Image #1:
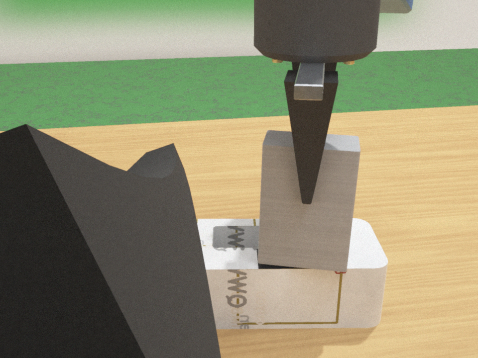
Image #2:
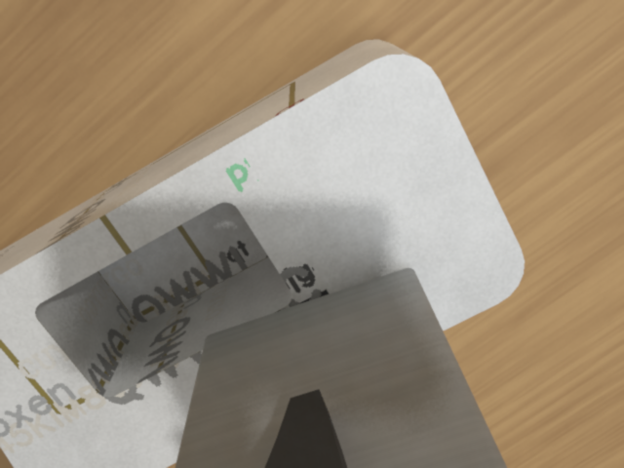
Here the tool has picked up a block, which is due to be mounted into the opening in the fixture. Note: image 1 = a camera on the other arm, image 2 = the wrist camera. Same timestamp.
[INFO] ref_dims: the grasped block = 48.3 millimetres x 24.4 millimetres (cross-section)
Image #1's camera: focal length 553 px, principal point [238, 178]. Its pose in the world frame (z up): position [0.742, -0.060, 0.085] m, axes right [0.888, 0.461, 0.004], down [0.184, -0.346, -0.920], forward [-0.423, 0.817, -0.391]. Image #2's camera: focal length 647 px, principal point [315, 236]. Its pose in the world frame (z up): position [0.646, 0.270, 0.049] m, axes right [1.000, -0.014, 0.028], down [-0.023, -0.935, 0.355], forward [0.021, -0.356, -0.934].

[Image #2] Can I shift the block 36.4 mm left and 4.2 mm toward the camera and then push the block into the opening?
Not yet. Roll the block 10° counterclockwise, as seen from its back end. Then make that move, and slide it straight in.
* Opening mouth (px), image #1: [254, 236]
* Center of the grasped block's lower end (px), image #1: [302, 256]
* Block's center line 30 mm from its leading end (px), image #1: [306, 208]
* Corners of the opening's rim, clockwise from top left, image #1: [213, 225], [294, 225], [299, 247], [212, 248]
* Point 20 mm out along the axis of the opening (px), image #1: [255, 206]
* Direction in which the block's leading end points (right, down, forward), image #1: [-0.02, 0.92, 0.39]
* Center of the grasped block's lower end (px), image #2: [325, 347]
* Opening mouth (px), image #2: [163, 305]
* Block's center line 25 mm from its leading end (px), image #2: [332, 415]
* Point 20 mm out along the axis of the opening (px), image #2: [143, 353]
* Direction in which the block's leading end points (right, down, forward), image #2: [-0.04, -0.35, 0.94]
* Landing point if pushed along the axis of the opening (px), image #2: [324, 344]
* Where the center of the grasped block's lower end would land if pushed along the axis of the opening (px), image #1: [302, 258]
